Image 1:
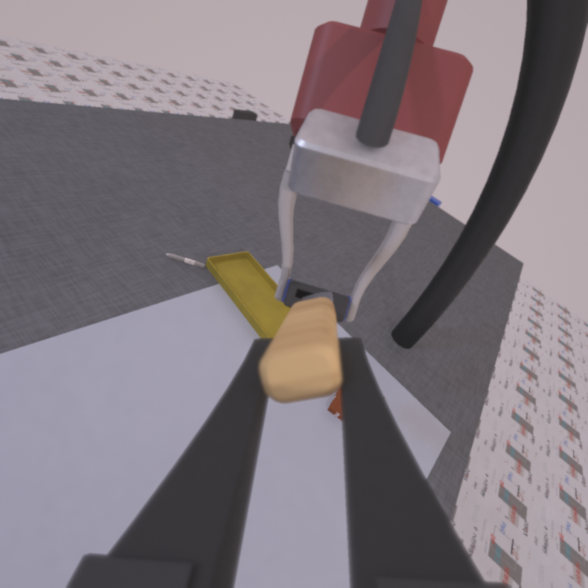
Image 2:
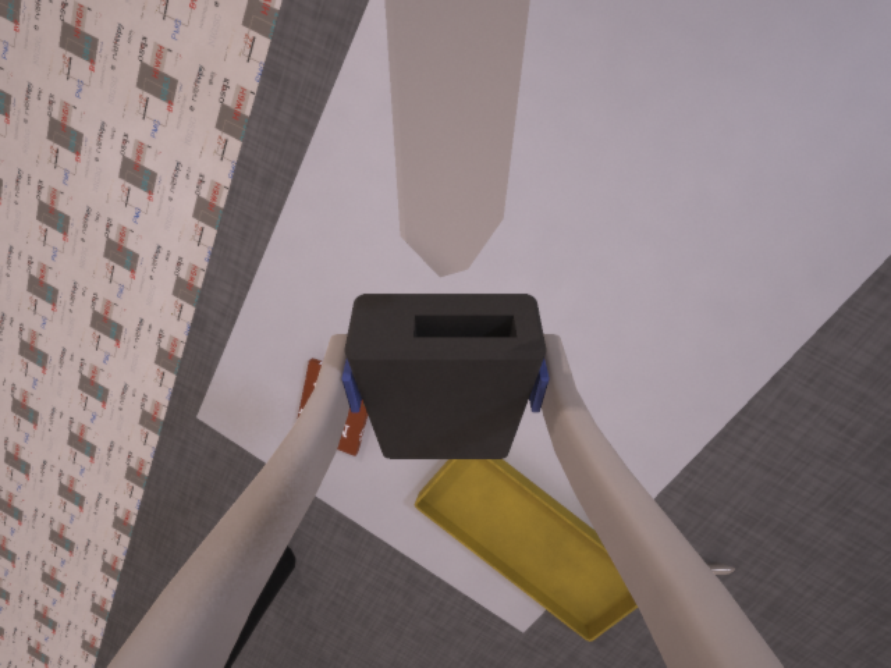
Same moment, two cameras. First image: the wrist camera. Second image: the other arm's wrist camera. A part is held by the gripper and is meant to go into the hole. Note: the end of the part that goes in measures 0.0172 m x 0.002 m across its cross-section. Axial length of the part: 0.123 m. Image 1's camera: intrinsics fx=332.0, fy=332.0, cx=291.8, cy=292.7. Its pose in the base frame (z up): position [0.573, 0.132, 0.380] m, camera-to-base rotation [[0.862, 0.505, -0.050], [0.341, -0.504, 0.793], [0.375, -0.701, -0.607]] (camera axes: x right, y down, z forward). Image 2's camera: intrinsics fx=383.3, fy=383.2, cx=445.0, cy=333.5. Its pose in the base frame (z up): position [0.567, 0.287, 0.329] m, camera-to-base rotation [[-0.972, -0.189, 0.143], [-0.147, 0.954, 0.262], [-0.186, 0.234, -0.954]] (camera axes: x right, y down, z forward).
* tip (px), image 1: (317, 294)
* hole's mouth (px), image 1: (311, 297)
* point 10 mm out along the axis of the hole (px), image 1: (311, 296)
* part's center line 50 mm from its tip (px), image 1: (313, 311)
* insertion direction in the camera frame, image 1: [0.04, 0.04, 1.00]
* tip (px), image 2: (452, 272)
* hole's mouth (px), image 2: (464, 326)
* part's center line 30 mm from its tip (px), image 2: (460, 49)
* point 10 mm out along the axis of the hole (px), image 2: (466, 292)
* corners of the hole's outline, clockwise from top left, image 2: (414, 315), (514, 315), (517, 337), (413, 337)
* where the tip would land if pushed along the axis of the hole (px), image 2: (451, 335)
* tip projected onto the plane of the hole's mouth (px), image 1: (316, 295)
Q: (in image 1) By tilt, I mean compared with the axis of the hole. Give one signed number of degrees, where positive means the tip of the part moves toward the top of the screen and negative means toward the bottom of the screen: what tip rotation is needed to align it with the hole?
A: -11
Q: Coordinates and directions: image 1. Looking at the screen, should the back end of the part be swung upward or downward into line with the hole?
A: upward
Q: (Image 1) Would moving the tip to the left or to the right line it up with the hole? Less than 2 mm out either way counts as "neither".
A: left
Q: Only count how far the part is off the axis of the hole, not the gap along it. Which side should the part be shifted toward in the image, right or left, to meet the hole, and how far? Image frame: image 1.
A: Left, 3 mm
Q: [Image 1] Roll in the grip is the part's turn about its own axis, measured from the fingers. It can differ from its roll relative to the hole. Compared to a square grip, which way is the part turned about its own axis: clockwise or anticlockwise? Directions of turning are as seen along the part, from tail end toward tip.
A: anticlockwise
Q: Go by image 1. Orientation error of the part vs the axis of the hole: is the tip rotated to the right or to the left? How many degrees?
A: right, 4 degrees
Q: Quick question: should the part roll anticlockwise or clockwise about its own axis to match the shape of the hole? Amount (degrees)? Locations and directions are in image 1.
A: clockwise, 29 degrees
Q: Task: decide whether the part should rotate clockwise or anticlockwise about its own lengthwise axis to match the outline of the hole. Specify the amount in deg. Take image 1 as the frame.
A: clockwise, 29 degrees
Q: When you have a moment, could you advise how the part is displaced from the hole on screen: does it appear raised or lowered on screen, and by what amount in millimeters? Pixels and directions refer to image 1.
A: Raised, 1 mm
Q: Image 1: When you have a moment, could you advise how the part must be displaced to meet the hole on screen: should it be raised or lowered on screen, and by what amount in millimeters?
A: Lowered, 1 mm
